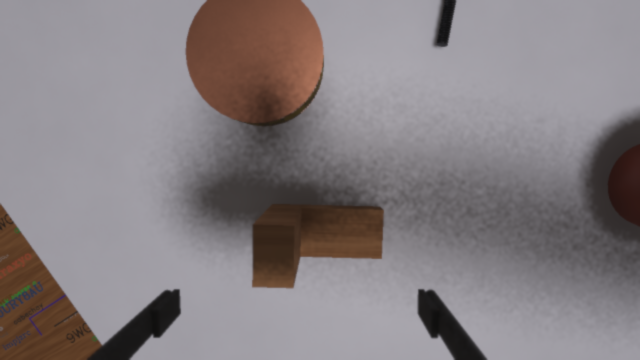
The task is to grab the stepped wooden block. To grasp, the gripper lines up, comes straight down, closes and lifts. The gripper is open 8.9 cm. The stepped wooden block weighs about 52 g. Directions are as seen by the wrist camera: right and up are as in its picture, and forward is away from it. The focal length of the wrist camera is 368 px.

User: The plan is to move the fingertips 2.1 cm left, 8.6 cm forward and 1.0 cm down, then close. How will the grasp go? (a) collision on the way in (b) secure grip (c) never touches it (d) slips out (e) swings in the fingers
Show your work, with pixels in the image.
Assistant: Open fingertips: (200, 270) and (346, 270)
Their height above the table: 4.8 cm
Way in: clear.
The fingers overlap it by 2.6 cm from their tips.
Width at the pads: 2.2 cm
Once gripped, the pads press on it head-on.
Weight: about 52 g
Center of mass: (303, 236), 2.1 cm horizontally from the middle of where it's gripped
The pads can hold that.
Answer: b
